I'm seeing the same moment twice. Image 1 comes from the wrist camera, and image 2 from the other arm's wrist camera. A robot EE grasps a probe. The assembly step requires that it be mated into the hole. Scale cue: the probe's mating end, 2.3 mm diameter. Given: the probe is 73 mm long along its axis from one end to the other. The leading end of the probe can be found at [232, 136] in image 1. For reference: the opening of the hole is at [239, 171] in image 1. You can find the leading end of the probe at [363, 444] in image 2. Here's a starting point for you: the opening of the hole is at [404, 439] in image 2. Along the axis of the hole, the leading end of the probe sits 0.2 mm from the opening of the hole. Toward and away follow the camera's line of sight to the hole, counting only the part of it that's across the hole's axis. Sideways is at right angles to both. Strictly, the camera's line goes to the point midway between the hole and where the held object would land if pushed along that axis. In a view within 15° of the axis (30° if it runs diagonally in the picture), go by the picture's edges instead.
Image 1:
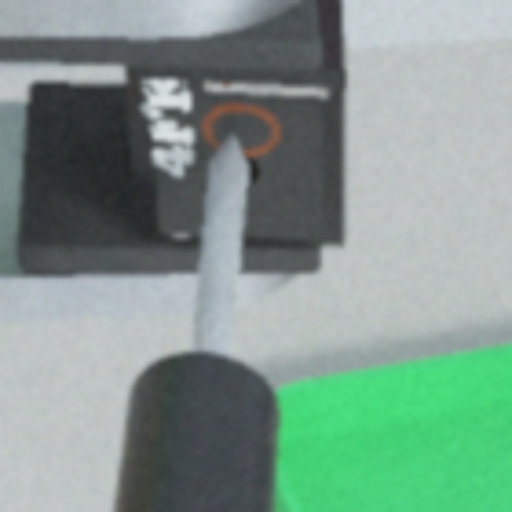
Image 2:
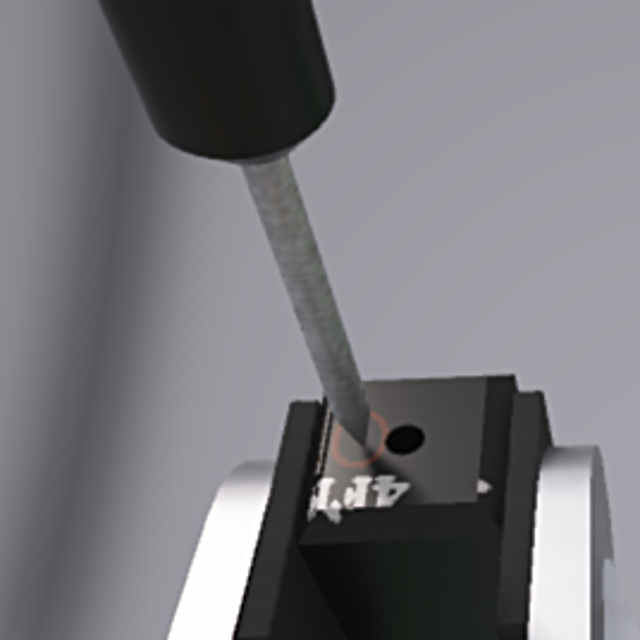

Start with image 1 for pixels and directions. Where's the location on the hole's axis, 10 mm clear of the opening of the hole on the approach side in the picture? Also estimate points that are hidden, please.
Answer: [237, 260]

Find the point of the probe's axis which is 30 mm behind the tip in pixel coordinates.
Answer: [200, 459]

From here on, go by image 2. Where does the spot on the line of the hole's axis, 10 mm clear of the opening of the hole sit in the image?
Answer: [364, 328]

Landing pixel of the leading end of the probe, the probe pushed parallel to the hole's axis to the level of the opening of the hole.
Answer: [363, 446]

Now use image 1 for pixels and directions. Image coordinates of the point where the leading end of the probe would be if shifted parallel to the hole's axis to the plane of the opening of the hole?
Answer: [232, 134]

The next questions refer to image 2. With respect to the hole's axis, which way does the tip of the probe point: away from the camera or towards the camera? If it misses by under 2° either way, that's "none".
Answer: away

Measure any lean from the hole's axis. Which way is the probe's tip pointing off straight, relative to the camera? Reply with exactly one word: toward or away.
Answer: away

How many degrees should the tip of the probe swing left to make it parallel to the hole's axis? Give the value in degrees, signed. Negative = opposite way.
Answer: -2

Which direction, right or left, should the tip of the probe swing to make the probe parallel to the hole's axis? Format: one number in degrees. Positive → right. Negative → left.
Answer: 2

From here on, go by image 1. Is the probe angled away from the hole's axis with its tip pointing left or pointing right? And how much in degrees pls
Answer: right, 2°
